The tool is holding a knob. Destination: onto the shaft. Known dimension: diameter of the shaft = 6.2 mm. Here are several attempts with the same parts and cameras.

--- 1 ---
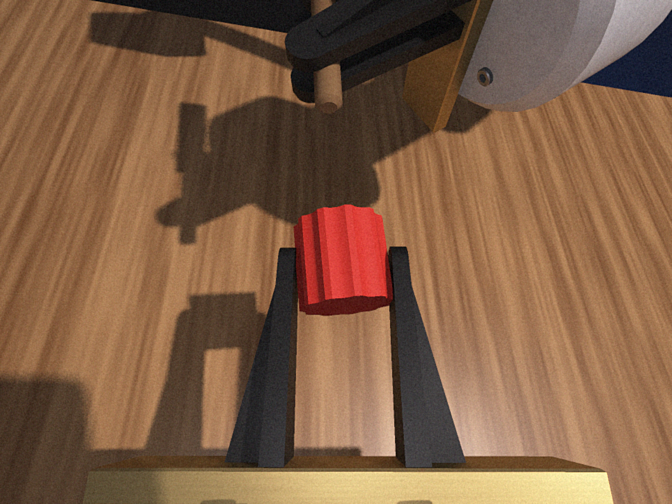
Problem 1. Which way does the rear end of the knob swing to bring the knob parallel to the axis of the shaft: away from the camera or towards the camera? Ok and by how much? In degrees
Towards, 1.2°
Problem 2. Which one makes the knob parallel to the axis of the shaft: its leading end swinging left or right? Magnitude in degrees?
Right, 2.8°

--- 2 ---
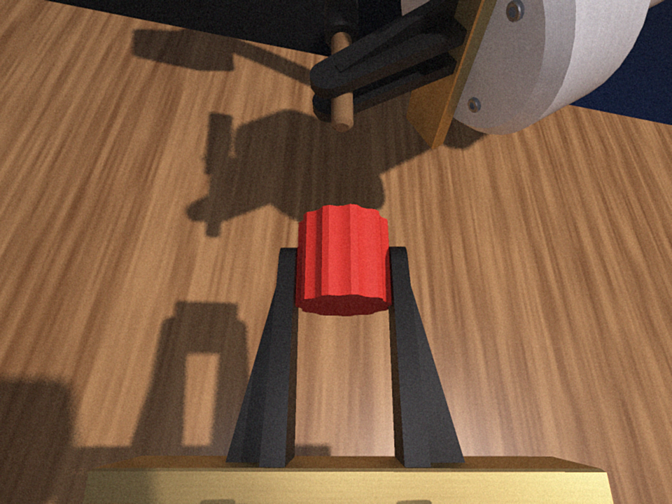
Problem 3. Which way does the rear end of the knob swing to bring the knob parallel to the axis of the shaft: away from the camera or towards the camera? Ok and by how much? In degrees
0.0°
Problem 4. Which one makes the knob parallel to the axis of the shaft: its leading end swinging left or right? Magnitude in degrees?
0.0°

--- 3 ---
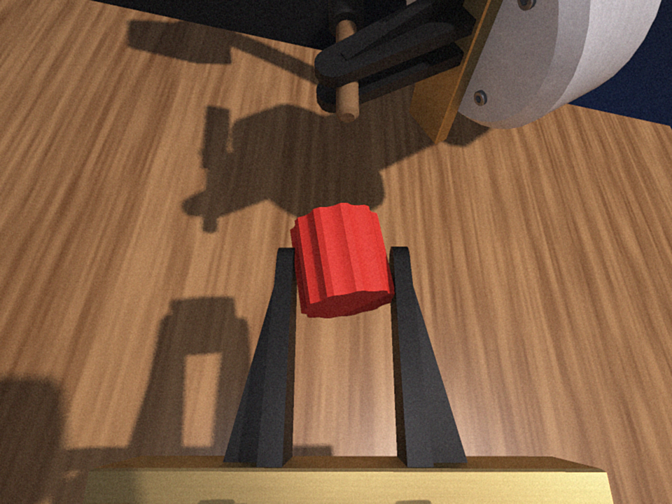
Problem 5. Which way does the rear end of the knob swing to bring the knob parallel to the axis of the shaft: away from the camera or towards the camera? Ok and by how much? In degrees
Away, 0.8°
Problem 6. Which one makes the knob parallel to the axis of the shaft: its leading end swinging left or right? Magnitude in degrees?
Right, 9.4°
